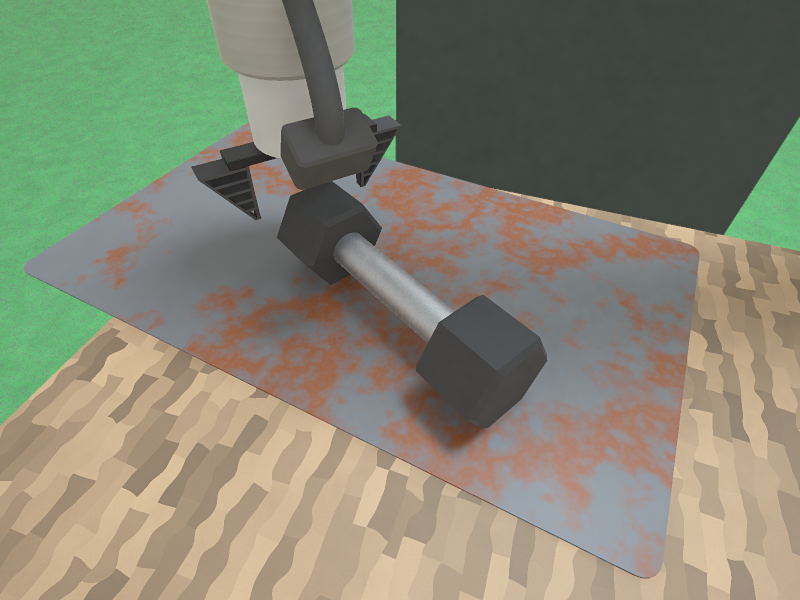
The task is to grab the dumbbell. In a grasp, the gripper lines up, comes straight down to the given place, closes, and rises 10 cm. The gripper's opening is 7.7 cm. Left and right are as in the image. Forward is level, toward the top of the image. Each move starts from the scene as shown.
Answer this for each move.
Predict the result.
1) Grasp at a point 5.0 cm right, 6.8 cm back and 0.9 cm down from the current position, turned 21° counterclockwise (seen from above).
It swings in the fingers, since they grip too far from its center of mass.
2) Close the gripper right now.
The fingers miss it, and close on air.
